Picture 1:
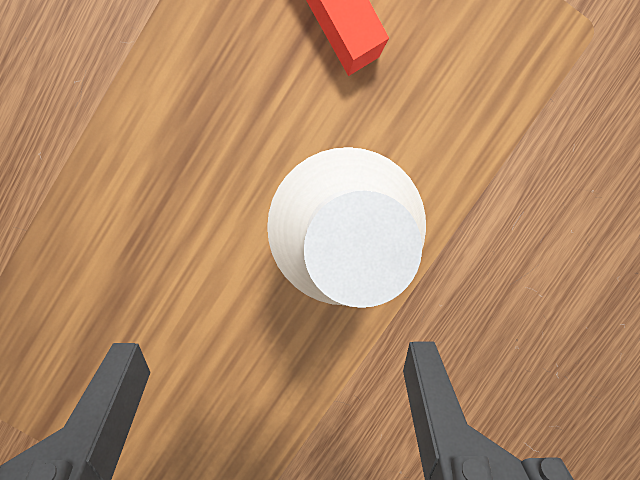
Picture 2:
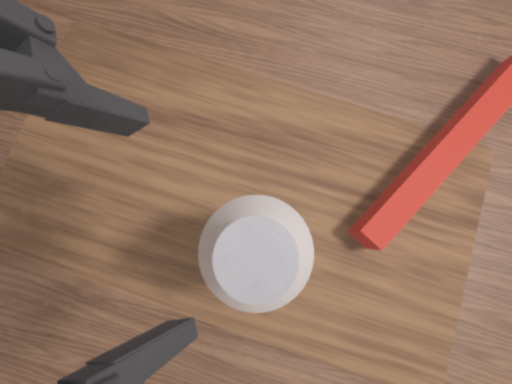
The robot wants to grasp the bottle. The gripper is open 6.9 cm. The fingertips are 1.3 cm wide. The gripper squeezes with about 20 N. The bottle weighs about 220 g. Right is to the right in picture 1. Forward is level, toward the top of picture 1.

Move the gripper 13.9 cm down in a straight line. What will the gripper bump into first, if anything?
The bottle
